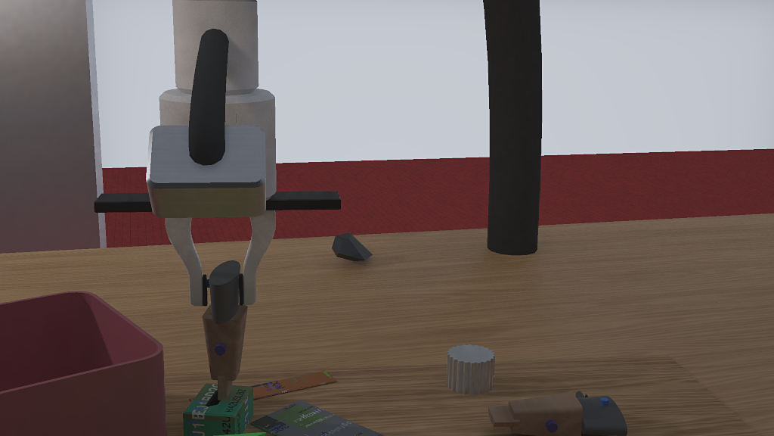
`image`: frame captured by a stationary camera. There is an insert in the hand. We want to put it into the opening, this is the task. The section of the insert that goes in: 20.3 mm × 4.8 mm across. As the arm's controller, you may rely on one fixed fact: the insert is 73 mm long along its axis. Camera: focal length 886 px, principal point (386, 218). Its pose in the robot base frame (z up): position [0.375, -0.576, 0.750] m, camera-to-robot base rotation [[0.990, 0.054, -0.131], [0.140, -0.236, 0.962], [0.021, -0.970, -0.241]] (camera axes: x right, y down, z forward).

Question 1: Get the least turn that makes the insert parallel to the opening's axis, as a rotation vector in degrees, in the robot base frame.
[-1, -2, 0]
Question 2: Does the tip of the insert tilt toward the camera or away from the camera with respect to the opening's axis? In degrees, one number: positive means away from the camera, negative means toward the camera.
2
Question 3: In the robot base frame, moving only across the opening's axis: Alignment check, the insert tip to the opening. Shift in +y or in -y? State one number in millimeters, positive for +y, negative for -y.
-1
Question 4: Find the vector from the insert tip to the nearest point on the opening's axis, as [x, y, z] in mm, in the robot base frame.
[-5.3, -0.9, 0.0]
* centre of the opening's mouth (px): (216, 398)
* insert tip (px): (225, 392)
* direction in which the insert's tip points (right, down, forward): [-0.04, 0.96, 0.26]
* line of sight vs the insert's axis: 64 deg
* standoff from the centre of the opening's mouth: 3 mm
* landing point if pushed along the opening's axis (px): (225, 398)
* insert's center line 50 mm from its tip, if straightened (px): (223, 310)
